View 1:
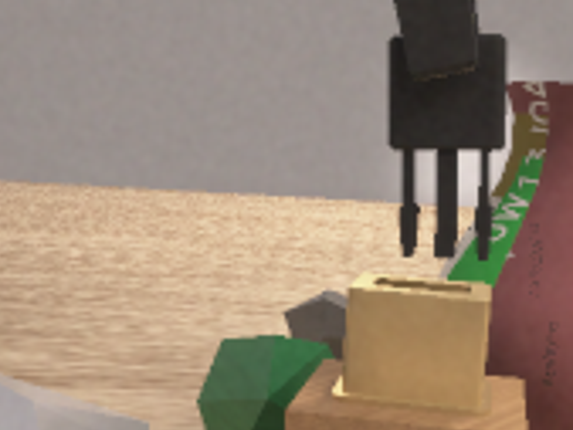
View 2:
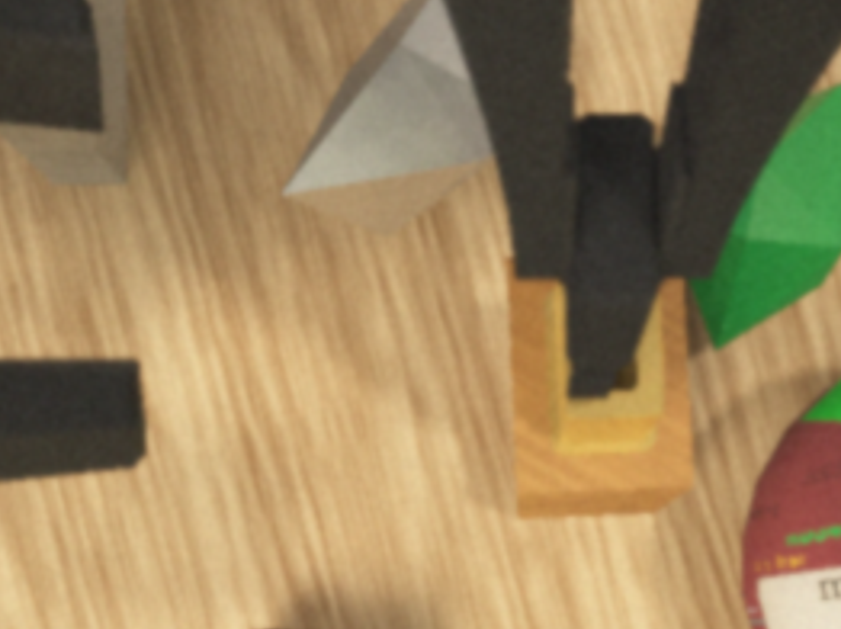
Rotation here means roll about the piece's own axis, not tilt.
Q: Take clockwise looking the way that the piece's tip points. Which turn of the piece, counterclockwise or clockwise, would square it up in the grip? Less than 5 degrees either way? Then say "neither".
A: neither

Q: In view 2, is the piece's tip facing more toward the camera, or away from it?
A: Away
